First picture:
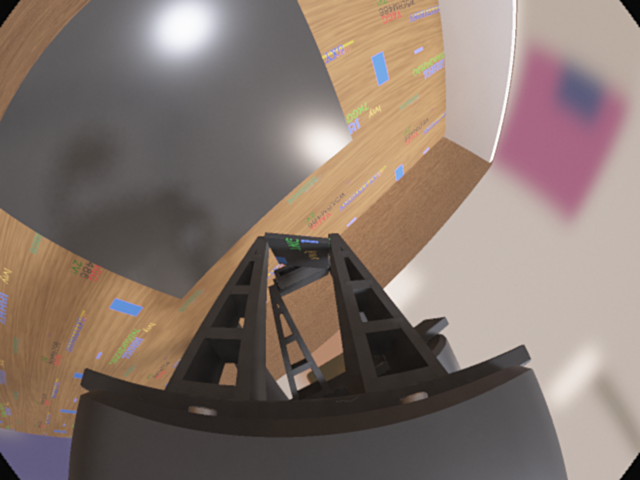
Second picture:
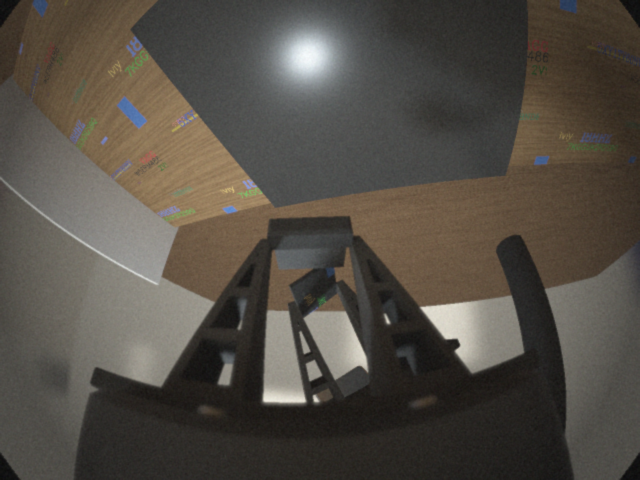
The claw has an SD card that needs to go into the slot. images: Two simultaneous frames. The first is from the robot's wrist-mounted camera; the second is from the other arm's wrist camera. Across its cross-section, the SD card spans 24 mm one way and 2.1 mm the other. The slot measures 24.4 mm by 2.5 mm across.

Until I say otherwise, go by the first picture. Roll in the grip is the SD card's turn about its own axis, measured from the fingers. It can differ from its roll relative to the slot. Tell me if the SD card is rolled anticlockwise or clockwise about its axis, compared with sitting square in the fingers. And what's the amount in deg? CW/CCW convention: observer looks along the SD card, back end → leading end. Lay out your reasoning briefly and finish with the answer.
Across its leading end, its midline runs from (279, 262) to (328, 267)
Square in the fingers, that would run from (279, 266) to (328, 263)
So it's rolled about 10° clockwise
Answer: Clockwise, 10°
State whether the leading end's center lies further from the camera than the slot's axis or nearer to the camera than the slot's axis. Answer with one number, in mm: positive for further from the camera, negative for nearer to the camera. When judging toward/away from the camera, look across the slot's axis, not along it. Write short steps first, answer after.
The first picture: leading end at (303, 264), slot at (301, 264)
The second picture: leading end at (311, 271), slot at (311, 262)
Let g be the gap along the axis, d the offset away from the first picture's camera, and s the offset to the right in the first picture
s ≈ 1.0 mm
In the first picture it looks -0.2 mm out along the axis: 0.39 g + 0.92 d - 0.01 s = -0.2
In the second picture it looks 4.2 mm out along the axis: 0.59 g - 0.71 d + 0.37 s = 4.2
Solving: g = 4.1 mm, d = -2.0 mm
Answer: -2.0
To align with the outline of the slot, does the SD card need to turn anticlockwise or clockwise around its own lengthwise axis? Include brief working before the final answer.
Across its leading end, its midline runs from (279, 262) to (328, 267)
Matched to the slot, that would run from (281, 276) to (325, 253)
So it's rolled about 34° clockwise
Answer: Anticlockwise
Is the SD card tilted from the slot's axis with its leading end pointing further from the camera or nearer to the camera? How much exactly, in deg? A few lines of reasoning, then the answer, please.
Leading end at (303, 264)
30 mm back along its center line: (296, 239)
If it were straight, that would be at (304, 233)
The difference has a component of 5.8 px nearer to the camera
At about 2.36 px/mm, that's 5.8 / 2.36 = 2.5 mm
Its back end leans asin(2.5 / 30) = 5° that way, so its leading end points further from the camera
Answer: Further, 5°
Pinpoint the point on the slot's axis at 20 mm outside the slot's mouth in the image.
(301, 246)
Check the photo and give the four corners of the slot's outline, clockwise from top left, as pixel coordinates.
(278, 272), (321, 252), (323, 256), (280, 276)
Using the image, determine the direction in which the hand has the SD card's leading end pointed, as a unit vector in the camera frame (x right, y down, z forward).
[0.02, 0.41, 0.91]
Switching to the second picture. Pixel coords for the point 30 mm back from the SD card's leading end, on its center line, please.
(319, 303)
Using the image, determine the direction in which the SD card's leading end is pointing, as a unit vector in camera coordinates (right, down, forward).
[-0.12, -0.68, -0.72]
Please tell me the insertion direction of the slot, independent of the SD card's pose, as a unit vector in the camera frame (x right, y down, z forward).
[0.01, -0.67, -0.74]
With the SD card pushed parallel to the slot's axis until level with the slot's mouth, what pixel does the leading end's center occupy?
(311, 266)
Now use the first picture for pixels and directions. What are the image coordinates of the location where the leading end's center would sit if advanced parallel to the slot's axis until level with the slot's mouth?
(303, 268)
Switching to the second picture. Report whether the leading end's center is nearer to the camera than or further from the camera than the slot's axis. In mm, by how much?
Nearer, 2.2 mm
